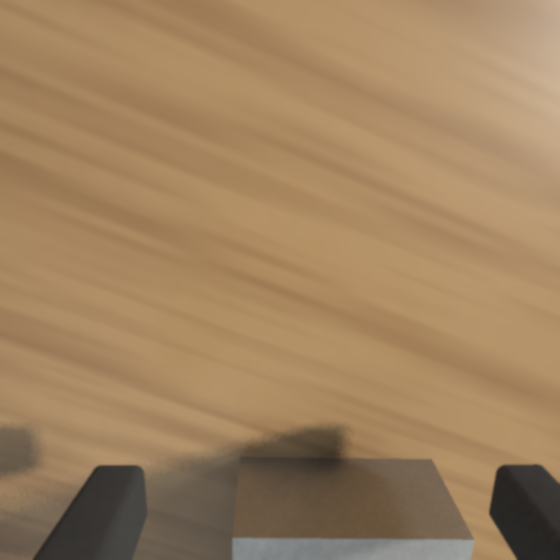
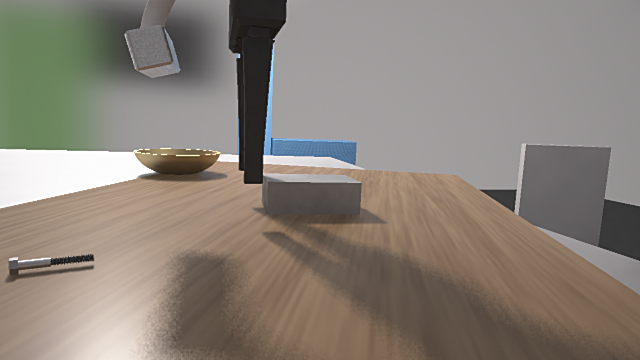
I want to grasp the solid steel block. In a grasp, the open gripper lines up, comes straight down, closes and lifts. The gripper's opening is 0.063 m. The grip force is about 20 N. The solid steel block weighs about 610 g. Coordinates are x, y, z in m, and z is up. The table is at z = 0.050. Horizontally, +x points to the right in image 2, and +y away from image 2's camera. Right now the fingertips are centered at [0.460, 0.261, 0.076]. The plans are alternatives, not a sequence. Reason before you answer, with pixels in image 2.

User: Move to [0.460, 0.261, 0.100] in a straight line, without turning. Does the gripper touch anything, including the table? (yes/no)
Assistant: Path of the gripper's tip: [249, 175] to [250, 142]
Height above the table: 0.026 m to 0.050 m
Nothing is in the way.
Answer: no

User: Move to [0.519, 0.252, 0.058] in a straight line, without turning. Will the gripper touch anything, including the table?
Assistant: Path of the gripper's tip: [249, 175] to [328, 204]
Height above the table: 0.026 m to 0.008 m
After 0.009 m, a finger hits the solid steel block at [263, 174].
Answer: Yes.

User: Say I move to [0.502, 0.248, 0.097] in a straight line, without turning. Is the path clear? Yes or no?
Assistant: Path of the gripper's tip: [249, 175] to [306, 150]
Height above the table: 0.026 m to 0.047 m
Nothing is in the way.
Answer: Yes

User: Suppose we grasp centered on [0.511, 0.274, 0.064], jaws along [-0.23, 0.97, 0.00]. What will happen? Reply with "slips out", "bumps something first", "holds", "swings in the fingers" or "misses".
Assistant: Open fingertips: [309, 185] and [327, 199]
Their height above the table: 0.014 m
Way in: clear.
The fingers overlap it by 0.010 m from their tips.
Width at the pads: 0.046 m
Once gripped, the pads press on it head-on.
Weight: about 610 g
Center of mass: [309, 193], 0.005 m horizontally from the middle of where it's gripped
The pads can hold that.
Answer: holds

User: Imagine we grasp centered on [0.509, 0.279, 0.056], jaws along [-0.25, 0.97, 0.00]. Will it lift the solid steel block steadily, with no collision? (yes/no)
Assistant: Open fingertips: [305, 193] and [325, 208]
Their height above the table: 0.006 m
Way in: clear.
The fingers overlap it by 0.018 m from their tips.
Width at the pads: 0.047 m
Once gripped, the pads press on it head-on.
Weight: about 610 g
Center of mass: [309, 193], 0.005 m horizontally from the middle of where it's gripped
The pads can hold that.
Answer: yes
